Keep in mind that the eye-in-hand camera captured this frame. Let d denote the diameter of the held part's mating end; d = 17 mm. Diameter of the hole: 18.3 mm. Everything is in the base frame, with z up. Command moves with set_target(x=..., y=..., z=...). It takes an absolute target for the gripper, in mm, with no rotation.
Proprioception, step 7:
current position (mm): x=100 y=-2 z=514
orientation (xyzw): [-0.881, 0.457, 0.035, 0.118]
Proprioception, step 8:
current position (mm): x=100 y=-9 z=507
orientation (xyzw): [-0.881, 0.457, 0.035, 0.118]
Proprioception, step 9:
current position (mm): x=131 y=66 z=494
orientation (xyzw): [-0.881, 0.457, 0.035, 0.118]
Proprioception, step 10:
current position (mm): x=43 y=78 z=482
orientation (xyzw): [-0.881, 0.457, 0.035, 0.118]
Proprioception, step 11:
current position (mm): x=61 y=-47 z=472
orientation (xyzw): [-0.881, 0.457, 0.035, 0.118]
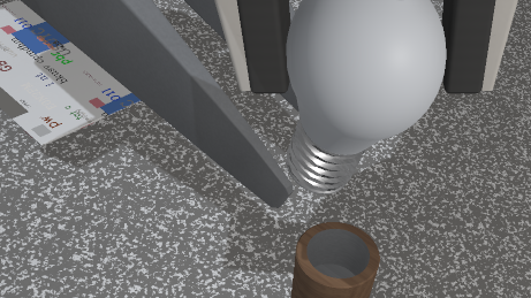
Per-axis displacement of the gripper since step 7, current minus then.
x=-39 y=-45 z=-42
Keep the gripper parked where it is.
set_target(x=61, y=-47, z=472)
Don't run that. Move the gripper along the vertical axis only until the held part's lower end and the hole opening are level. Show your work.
Now at x=61 y=-47 z=472
Move by x=0 y=0 z=-27
x: 61 + 0 = 61
y: -47 + 0 = -47
z: 472 - 27 = 445
Answer: set_target(x=61, y=-47, z=445)
